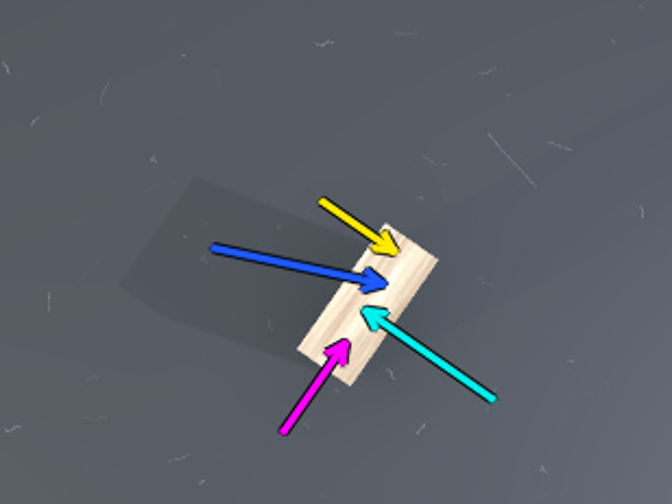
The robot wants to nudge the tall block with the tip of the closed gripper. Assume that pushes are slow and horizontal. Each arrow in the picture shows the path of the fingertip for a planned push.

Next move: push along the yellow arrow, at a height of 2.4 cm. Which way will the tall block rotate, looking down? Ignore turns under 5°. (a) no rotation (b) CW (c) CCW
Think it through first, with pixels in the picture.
The push goes from [322, 201] to [393, 251].
In the picture, it goes mostly right.
The center of mass is at [366, 310].
The push's line passes above the center of mass.
Pushing right, above the center of mass, turns it clockwise.
Answer: b
